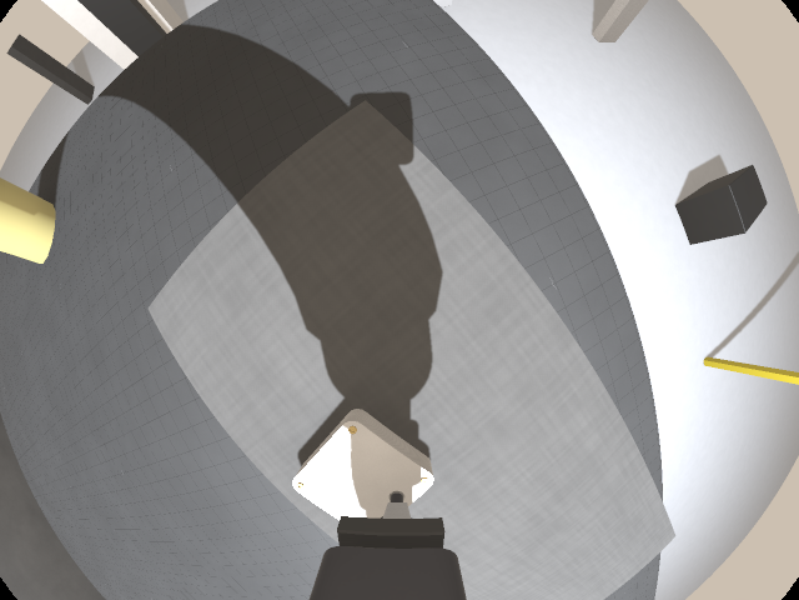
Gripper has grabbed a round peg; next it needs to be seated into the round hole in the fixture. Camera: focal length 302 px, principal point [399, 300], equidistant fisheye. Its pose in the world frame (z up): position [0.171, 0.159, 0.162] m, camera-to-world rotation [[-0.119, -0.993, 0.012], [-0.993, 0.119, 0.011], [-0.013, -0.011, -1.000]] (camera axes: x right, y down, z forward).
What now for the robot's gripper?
It's lined up and straight, so slide it straight in.

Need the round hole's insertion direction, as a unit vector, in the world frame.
[0.00, 0.00, -1.00]

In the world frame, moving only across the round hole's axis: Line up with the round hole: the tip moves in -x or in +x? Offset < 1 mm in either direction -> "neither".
neither

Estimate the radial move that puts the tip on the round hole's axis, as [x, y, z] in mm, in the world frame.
[0.0, 0.0, 0.0]

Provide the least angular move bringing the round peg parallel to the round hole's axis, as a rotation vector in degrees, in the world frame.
[0, 0, 0]

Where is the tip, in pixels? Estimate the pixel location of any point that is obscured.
[396, 497]

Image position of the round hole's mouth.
[396, 496]

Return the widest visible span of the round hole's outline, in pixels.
14

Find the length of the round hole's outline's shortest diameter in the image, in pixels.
10

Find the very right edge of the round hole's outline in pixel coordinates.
[403, 497]

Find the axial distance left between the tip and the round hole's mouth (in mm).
0.8

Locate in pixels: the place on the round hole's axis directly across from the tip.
[396, 497]

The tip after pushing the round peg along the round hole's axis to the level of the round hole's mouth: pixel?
[396, 496]
